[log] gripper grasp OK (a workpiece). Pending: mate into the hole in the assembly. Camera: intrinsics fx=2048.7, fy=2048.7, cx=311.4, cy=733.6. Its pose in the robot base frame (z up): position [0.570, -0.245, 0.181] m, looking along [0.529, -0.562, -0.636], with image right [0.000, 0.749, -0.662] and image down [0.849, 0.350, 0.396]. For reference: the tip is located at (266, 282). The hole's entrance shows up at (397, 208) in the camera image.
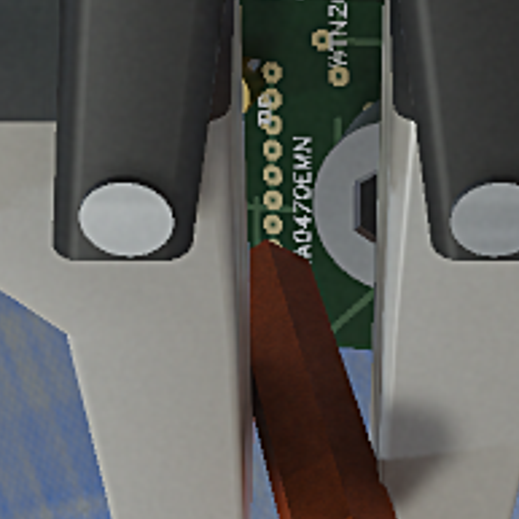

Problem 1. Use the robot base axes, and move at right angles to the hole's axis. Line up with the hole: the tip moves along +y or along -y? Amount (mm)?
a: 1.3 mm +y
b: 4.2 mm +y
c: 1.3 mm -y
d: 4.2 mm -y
b
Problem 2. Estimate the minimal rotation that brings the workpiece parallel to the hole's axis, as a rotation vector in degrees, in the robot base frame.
[21, -4, 2]
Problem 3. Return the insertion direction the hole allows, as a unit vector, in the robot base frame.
[0.00, -0.48, -0.88]
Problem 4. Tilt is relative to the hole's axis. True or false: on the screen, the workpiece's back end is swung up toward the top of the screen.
False
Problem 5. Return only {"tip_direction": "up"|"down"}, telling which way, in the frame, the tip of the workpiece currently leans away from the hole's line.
{"tip_direction": "up"}
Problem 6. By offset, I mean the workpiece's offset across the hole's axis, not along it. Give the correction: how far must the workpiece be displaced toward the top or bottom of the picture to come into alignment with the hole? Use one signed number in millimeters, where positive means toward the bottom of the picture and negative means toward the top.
+2.0 mm
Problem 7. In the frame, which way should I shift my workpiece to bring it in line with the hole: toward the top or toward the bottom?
bottom
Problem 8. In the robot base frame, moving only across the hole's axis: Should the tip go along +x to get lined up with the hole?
yes
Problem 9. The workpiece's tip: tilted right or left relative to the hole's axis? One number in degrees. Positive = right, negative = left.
-21
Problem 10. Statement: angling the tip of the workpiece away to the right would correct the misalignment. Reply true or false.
true
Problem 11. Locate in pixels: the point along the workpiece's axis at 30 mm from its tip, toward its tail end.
(326, 485)
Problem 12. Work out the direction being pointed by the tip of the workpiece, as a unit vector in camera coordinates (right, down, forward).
[-0.14, -0.58, 0.80]
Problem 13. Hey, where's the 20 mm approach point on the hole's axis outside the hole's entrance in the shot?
(346, 291)
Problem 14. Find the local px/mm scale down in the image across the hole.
12.0
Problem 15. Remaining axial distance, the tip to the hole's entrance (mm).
25.0 mm
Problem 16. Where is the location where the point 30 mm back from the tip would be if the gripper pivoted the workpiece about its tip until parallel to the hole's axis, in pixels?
(146, 450)
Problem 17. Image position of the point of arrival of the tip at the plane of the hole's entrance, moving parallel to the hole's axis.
(339, 180)
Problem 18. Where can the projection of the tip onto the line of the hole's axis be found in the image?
(332, 314)
